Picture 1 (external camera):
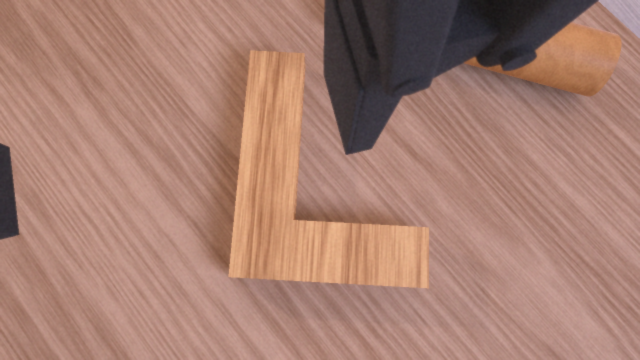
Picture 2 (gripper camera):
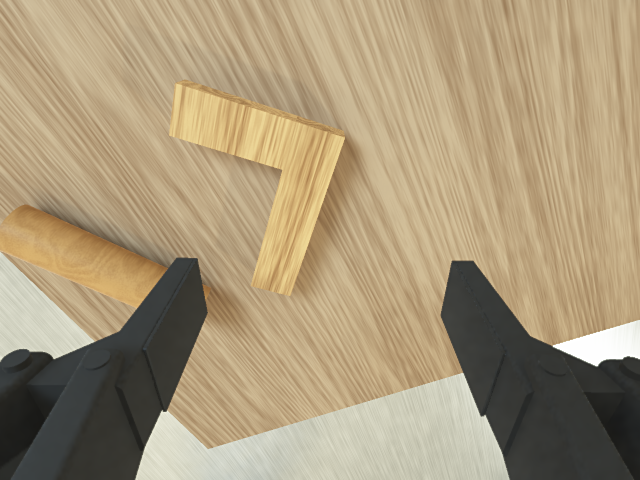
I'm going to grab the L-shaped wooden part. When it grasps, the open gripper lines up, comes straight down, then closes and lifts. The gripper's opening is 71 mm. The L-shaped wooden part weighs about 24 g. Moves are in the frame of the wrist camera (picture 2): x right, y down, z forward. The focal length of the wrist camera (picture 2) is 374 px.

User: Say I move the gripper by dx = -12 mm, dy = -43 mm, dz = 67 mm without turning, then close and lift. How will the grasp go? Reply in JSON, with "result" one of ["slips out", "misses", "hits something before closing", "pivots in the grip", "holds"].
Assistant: {"result": "holds"}

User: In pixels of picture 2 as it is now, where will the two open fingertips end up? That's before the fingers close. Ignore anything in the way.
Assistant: (222, 177) and (372, 178)

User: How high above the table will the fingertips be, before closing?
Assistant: 7 mm
